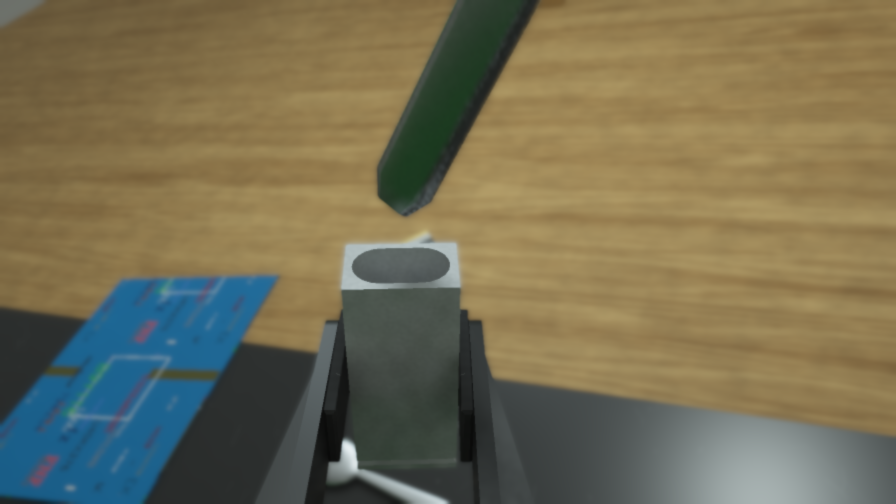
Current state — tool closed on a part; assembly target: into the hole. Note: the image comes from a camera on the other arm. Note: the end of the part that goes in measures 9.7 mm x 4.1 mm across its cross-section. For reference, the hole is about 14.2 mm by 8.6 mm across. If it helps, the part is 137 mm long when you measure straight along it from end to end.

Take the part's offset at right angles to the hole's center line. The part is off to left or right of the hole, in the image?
Left
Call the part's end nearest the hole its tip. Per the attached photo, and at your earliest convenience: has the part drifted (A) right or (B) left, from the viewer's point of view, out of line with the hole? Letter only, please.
B
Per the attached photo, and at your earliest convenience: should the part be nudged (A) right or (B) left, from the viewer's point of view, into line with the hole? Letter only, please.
A
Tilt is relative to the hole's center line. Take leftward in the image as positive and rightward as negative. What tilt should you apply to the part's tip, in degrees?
-25°
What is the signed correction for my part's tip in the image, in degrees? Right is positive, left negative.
25°
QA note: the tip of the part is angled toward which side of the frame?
Left
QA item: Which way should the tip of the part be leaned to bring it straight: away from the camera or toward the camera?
The tip should be leaned 2° toward the camera.
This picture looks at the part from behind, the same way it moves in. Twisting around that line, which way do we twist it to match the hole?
Counterclockwise.
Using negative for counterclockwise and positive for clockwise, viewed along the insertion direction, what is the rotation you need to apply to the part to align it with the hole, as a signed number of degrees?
-35°
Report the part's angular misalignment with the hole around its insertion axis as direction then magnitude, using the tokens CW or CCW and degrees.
CW 35
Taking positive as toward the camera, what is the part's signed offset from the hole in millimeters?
-6 mm
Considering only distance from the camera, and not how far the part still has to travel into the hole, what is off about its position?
It is too far from the camera
